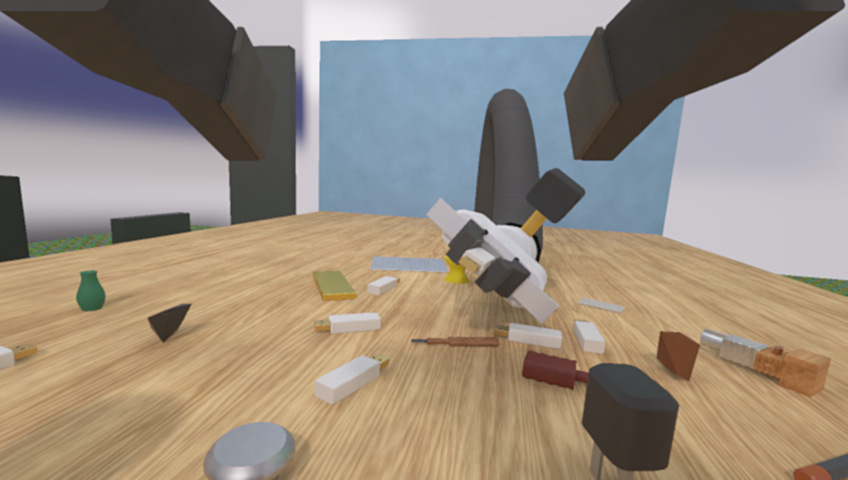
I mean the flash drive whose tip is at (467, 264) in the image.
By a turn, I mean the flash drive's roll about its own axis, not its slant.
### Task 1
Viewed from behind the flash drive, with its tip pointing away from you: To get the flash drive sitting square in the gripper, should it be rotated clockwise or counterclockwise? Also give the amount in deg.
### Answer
9.2 degrees counterclockwise
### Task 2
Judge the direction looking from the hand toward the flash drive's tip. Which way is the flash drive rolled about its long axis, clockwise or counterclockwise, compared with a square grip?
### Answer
clockwise
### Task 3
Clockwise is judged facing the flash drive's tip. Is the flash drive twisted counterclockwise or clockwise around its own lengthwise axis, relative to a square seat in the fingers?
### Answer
counterclockwise
